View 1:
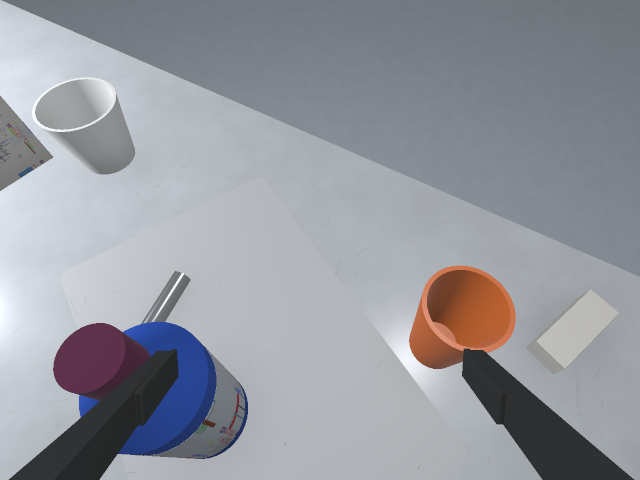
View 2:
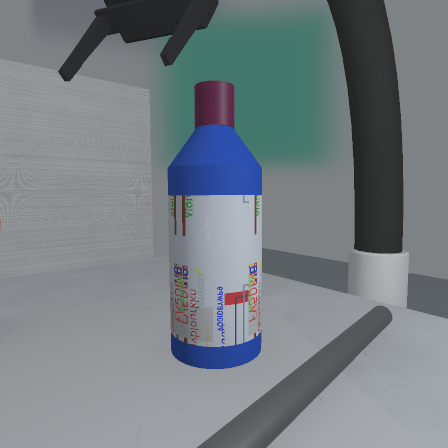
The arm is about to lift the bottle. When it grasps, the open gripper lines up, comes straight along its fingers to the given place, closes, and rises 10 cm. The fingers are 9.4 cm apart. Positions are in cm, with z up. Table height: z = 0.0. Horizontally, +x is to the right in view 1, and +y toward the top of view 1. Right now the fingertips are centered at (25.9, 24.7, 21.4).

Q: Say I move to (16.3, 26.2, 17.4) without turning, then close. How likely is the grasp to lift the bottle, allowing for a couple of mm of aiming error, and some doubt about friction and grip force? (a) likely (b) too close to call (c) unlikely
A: a
